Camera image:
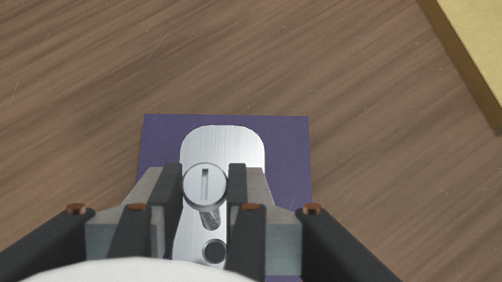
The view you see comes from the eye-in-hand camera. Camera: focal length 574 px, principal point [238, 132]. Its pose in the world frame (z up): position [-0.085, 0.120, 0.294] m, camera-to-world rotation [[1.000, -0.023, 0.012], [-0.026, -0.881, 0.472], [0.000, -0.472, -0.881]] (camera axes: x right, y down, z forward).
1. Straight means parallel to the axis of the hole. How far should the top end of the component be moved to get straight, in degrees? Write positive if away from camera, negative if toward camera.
+7°
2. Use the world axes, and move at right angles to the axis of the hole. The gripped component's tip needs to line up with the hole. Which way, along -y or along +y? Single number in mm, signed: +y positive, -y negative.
-4.2
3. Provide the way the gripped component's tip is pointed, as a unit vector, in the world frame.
[0.00, 0.12, -0.99]
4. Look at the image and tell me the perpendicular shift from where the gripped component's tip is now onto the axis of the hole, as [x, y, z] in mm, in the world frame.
[0.3, -4.2, 0.0]
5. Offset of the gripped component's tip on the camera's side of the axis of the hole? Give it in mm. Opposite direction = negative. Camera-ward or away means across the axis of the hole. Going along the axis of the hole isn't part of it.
-4.2
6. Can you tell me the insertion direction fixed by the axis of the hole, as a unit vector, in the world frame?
[0.00, 0.00, -1.00]
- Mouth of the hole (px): [214, 251]
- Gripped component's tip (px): [211, 221]
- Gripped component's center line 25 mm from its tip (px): [208, 206]
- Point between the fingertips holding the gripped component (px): [205, 186]
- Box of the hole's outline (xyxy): [204, 240, 225, 261]
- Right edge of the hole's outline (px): [225, 249]
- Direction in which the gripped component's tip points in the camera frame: [0.00, 0.37, 0.93]
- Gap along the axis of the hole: 27.1 mm
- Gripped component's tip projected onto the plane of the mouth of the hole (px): [214, 241]
